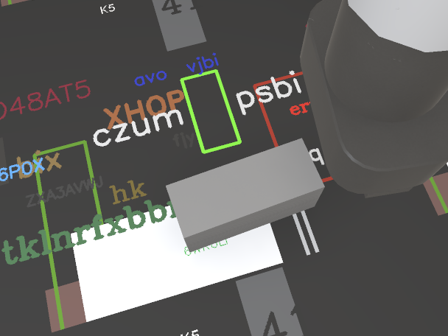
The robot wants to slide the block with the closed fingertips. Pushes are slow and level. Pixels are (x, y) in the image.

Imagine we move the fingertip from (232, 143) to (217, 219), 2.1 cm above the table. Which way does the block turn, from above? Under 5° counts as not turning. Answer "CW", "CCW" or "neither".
CCW
